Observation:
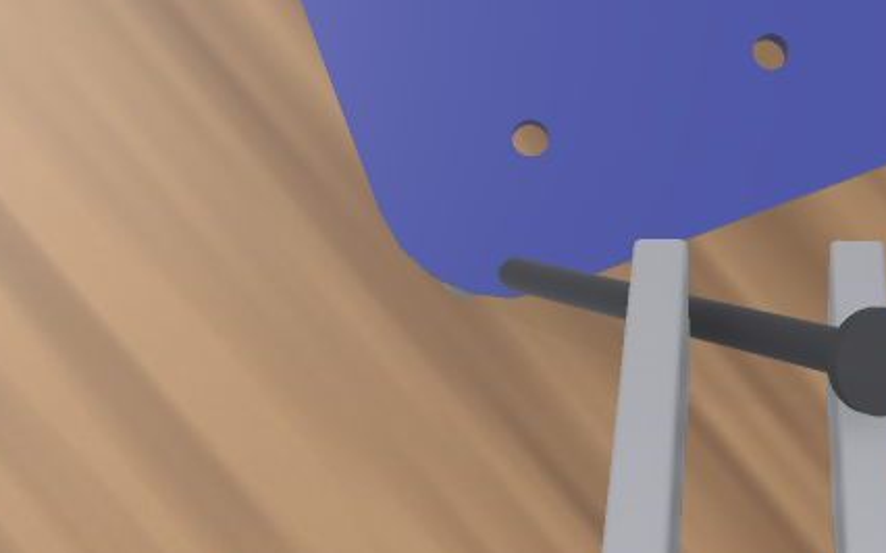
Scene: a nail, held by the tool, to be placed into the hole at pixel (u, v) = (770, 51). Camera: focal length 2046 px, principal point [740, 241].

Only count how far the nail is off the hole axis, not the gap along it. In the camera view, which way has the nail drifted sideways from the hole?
To the left
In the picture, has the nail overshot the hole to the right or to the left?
It has overshot to the left.
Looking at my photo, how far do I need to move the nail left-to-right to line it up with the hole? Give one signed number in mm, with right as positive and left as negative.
+22 mm
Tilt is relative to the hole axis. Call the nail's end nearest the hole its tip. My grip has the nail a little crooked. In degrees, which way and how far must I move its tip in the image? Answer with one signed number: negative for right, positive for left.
-18.2°
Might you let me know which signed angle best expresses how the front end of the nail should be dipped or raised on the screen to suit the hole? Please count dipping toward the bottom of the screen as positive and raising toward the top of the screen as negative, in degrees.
+9.1°
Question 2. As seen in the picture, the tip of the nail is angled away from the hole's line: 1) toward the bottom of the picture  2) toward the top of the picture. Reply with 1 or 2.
2
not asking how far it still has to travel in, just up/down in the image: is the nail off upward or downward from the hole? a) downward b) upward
a
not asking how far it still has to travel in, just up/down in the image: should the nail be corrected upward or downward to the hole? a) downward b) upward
b
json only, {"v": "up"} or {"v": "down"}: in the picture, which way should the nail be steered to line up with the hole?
{"v": "up"}
